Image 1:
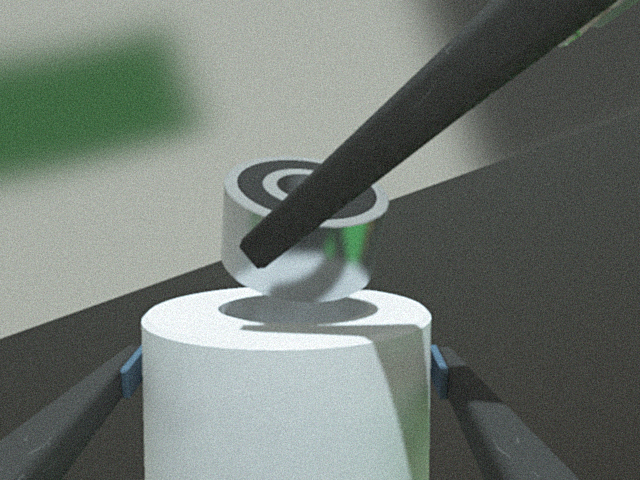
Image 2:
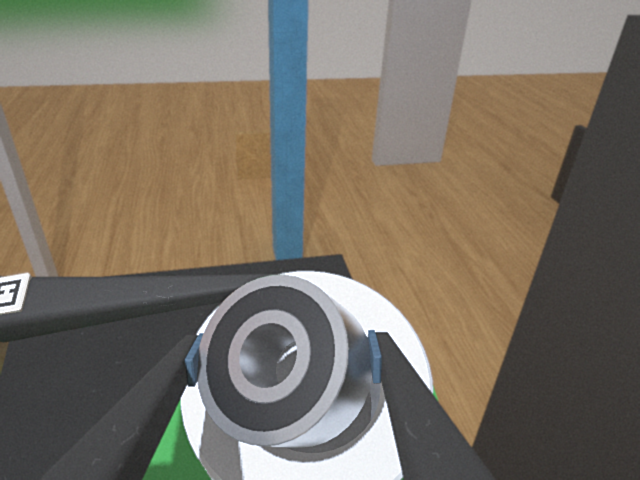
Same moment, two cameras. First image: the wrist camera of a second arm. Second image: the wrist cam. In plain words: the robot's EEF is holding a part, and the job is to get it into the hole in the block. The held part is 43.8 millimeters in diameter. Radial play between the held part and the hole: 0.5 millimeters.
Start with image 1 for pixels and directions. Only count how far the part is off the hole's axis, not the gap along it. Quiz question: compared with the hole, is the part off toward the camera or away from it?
Toward it
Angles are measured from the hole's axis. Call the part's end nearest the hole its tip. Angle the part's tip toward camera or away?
toward
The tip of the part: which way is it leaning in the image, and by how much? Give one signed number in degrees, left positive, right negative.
7°
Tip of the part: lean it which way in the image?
Right
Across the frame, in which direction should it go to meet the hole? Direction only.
left
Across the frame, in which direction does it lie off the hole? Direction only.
right
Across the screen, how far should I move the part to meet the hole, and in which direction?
1.2 mm to the left
